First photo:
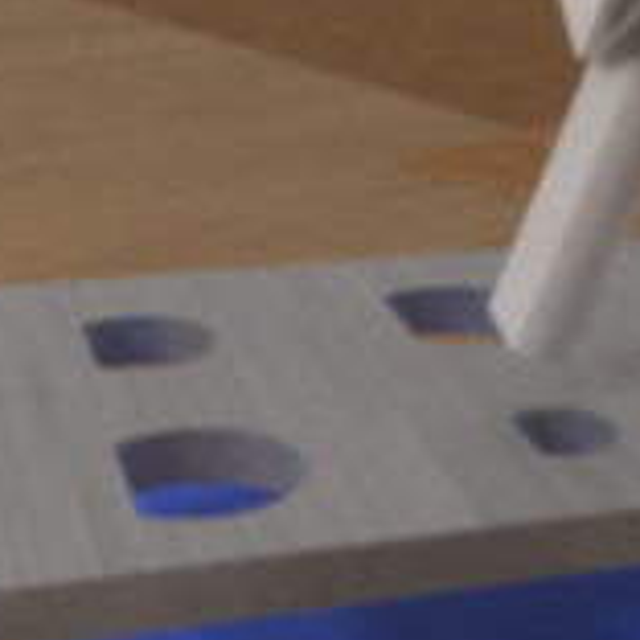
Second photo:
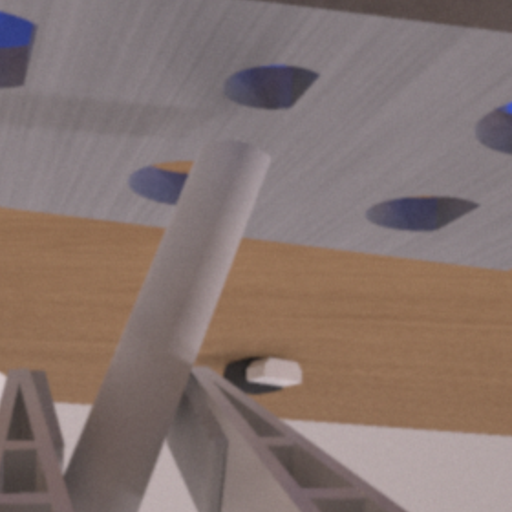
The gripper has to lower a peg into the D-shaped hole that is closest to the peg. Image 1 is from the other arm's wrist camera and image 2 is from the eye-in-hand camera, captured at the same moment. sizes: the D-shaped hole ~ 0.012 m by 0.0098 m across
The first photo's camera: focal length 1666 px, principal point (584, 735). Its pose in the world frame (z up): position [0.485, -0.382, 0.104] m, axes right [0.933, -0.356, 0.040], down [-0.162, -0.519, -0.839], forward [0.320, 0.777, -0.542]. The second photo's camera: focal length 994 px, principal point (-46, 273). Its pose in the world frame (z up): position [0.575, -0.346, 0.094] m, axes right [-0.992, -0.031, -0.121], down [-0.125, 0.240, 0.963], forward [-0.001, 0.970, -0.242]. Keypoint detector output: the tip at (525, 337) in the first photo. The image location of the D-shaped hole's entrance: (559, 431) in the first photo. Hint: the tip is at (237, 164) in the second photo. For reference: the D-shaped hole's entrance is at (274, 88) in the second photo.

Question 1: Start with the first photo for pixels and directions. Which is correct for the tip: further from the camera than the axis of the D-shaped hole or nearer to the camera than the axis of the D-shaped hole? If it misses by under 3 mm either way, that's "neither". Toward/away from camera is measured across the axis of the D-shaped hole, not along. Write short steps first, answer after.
The first photo: tip at (525, 337), D-shaped hole at (559, 431)
The second photo: tip at (237, 164), D-shaped hole at (274, 88)
Let g be the gap along the axis, d the offset away from the first photo's camera, and s the offset to the right in the first photo
s ≈ -3.7 mm
In the first photo it looks 9.3 mm out along the axis: 0.92 g + 0.38 d = 9.3
In the second photo it looks -4.1 mm across the axis (right is positive): -0.62 d - 0.79 s = -4.1
Solving: g = 5.4 mm, d = 11.3 mm
Answer: Further
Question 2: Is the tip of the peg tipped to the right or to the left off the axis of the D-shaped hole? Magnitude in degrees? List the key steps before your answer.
Tip at (525, 337)
20 mm back along its center line: (603, 157)
If it were straight, that would be at (529, 136)
The difference has a component of 75.0 px to the right
At about 10.42 px/mm, that's 75.0 / 10.42 = 7.2 mm
Its tail end leans asin(7.2 / 20) = 21° that way, so its tip points to the left
Answer: Left, 21°
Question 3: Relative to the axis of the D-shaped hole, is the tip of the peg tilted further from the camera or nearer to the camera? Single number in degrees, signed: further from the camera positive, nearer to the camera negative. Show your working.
If it were straight, the peg would be seen about 71° from end-on
It's seen about 68° from end-on
Its tail end leans 71 - 68 = 3° nearer to the camera, so its tip points further from the camera
Answer: 3
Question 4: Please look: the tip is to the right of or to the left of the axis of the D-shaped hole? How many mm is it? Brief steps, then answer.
Tip at (525, 337), D-shaped hole at (559, 431)
Gap along the axis ≈ 5.4 mm
Pushed straight in, it lands at (524, 387)
Its miss has a component of 36.5 px to the left
Scale that way ≈ 9.85 px/mm
Offset = 36.5 / 9.85 = 3.7 mm
Answer: Left, 3.7 mm
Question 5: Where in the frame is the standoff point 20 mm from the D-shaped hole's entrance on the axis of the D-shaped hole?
(566, 227)
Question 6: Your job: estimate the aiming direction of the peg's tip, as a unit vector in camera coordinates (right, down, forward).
[-0.40, 0.73, 0.55]
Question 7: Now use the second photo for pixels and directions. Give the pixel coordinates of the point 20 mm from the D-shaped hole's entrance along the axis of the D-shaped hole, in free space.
(266, 248)
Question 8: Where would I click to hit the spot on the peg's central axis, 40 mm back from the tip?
(130, 436)
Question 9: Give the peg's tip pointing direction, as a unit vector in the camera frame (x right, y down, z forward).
[0.42, -0.81, 0.41]
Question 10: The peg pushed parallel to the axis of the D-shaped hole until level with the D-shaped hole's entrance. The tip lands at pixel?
(239, 126)
